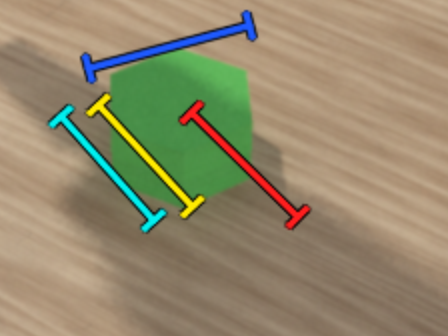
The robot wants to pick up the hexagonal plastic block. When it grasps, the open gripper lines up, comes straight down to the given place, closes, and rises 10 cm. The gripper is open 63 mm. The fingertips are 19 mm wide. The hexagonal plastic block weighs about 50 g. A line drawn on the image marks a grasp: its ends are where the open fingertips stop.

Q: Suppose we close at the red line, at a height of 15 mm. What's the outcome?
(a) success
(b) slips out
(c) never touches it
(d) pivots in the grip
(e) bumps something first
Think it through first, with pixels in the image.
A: Open fingertips: (191, 112) and (297, 217)
Way in: a finger hits the hexagonal plastic block at (168, 96).
Answer: e
